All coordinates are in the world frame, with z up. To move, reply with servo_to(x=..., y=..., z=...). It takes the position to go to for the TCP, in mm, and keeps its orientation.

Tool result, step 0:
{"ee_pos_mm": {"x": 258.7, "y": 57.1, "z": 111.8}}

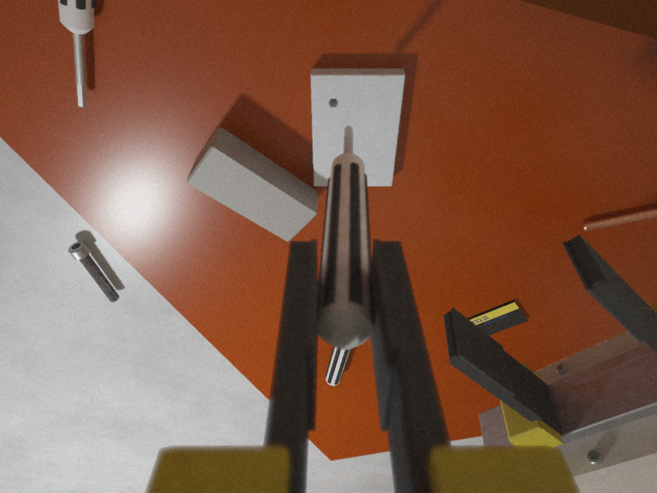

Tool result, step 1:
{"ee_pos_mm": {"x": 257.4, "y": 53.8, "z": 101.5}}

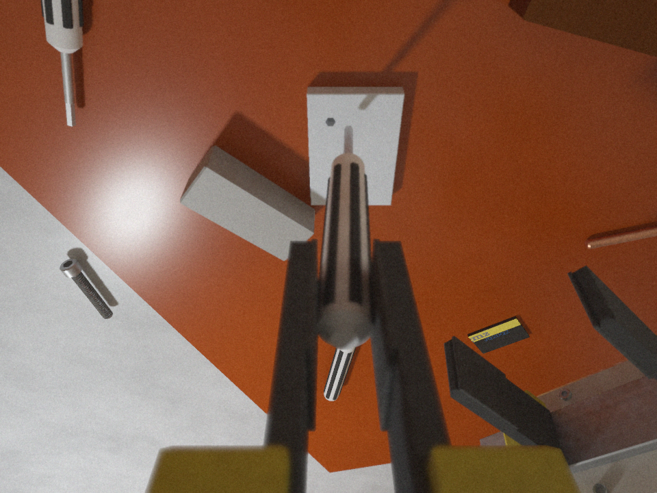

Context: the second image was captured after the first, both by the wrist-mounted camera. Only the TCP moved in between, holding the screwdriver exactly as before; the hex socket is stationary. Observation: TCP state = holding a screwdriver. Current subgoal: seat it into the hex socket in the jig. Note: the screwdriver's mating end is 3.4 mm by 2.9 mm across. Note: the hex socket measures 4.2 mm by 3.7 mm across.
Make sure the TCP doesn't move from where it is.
servo_to(x=257.4, y=53.8, z=101.5)
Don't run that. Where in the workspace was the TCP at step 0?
{"x": 258.7, "y": 57.1, "z": 111.8}
